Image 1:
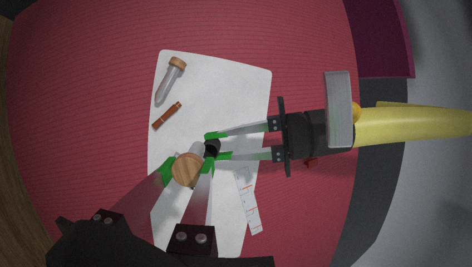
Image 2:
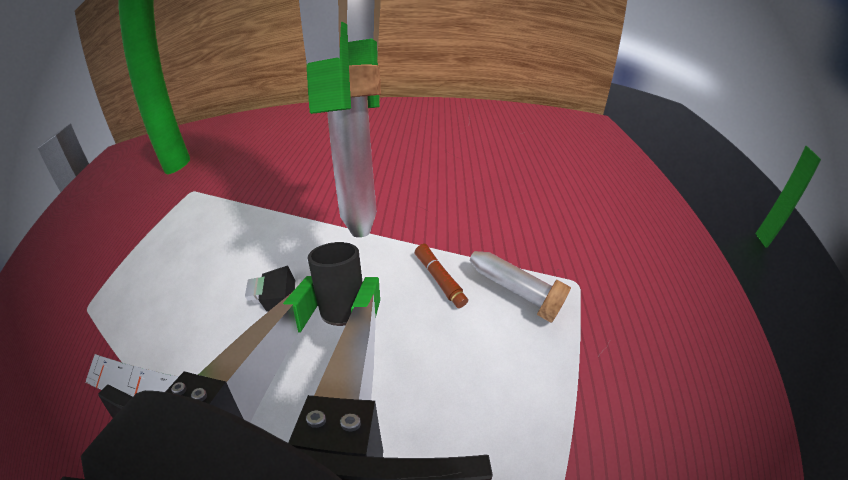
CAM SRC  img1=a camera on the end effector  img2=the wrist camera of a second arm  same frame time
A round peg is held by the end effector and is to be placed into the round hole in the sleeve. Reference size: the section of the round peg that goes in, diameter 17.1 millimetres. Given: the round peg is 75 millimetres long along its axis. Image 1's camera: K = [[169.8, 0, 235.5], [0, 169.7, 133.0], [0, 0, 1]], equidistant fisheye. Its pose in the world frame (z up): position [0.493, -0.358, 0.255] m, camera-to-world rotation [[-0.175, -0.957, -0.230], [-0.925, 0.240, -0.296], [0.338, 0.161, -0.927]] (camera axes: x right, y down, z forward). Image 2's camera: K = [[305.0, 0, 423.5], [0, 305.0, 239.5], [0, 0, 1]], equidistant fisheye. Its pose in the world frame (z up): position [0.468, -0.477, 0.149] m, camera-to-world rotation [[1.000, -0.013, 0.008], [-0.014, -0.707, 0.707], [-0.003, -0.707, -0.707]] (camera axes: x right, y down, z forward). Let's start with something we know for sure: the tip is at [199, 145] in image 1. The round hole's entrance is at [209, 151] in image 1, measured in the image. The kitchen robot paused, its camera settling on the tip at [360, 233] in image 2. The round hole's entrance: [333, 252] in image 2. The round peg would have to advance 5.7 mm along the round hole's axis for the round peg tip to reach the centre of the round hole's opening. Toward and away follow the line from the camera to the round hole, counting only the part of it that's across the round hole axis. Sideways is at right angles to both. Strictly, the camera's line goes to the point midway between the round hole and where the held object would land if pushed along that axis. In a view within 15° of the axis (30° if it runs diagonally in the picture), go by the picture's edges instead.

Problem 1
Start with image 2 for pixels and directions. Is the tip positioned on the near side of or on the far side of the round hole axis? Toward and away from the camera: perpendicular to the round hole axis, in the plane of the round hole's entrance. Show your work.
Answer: Image 2: tip at [360, 233], round hole at [333, 252]
Image 1: tip at [199, 145], round hole at [209, 151]
Let g be the gap along the axis, d the offset away from image 2's camera, and s the offset to the right in image 2
s ≈ 14.2 mm
In image 2 it looks 7.2 mm out along the axis: 0.9 g + 0.44 d - 0.02 s = 7.2
In image 1 it looks -14.5 mm across the axis (right is positive): -0.64 d - 0.77 s = -14.5
Solving: g = 5.6 mm, d = 5.6 mm
Final answer: far side
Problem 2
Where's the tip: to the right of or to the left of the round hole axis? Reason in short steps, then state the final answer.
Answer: Tip at [360, 233], round hole at [333, 252]
Gap along the axis ≈ 5.7 mm
Pushed straight in, it lands at [362, 244]
Its miss has a component of 30.0 px right
Scale that way ≈ 2.11 px/mm
Offset = 30.0 / 2.11 = 14.2 mm
Final answer: right
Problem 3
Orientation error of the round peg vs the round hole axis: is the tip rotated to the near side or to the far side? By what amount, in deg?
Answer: far side, 3 degrees
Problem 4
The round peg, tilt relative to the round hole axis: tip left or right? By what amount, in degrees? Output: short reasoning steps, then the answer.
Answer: Tip at [360, 233]
50 mm back along its center line: [349, 126]
If it were straight, that would be at [352, 125]
The difference has a component of 4.0 px left
At about 2.36 px/mm, that's 4.0 / 2.36 = 1.7 mm
Its tail end leans asin(1.7 / 50) = 2° that way, so its tip points right
Final answer: right, 2 degrees
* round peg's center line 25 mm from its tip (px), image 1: [196, 152]
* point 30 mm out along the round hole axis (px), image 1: [205, 160]
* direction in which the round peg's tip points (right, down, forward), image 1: [-0.06, -0.24, 0.97]
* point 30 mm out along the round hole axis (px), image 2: [324, 190]
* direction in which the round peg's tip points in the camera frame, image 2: [0.03, 0.88, 0.47]
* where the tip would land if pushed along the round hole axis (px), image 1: [200, 144]
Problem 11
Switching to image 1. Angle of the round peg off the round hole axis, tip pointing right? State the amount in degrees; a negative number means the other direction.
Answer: -3
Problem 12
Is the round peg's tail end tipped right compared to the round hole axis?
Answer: yes
